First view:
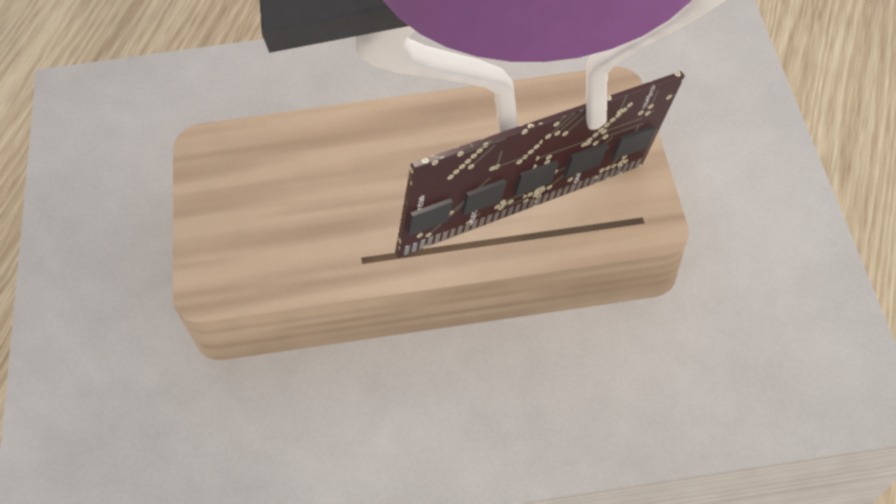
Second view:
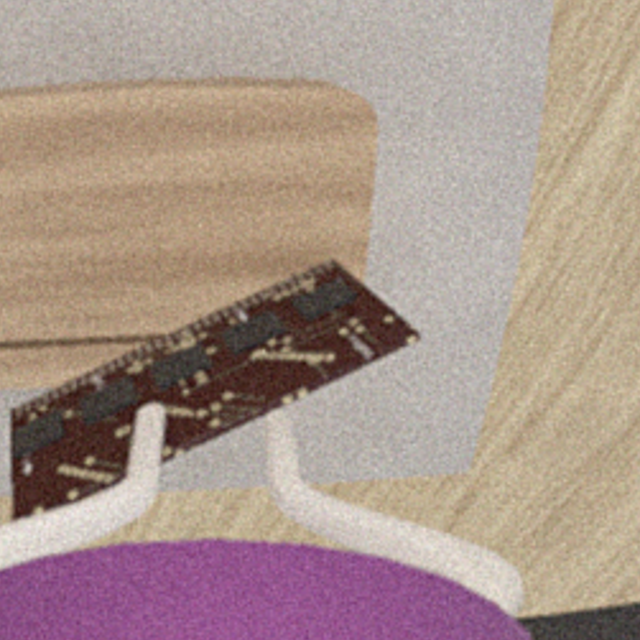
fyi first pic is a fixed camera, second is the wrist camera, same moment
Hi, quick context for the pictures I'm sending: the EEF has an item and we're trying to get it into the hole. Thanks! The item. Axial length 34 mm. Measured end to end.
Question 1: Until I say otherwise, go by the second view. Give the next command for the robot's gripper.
Tilt the item's tail end 11° left, pivoting on its leading end. Turn it 21° clockwise, as seen from its tail end. Move the item 5.7 mm left and 4.4 mm away from the camera. Then slide it straight in.

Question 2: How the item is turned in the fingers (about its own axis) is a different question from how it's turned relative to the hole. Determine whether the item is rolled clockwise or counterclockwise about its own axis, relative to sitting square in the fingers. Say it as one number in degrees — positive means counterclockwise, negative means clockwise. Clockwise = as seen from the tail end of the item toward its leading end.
21
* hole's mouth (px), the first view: [503, 240]
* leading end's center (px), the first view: [524, 207]
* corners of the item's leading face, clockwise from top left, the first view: [400, 251], [633, 163], [637, 168], [403, 256]
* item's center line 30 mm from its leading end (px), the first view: [551, 127]
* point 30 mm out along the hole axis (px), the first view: [503, 168]
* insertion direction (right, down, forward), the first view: [0.05, 0.52, 0.85]
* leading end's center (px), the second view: [171, 335]
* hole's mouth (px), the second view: [142, 339]
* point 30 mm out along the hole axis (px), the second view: [140, 422]
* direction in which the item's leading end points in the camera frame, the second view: [-0.25, -0.51, 0.83]
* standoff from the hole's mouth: 6.9 mm
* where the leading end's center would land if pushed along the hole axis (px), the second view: [171, 319]
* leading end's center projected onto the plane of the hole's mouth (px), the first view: [523, 223]
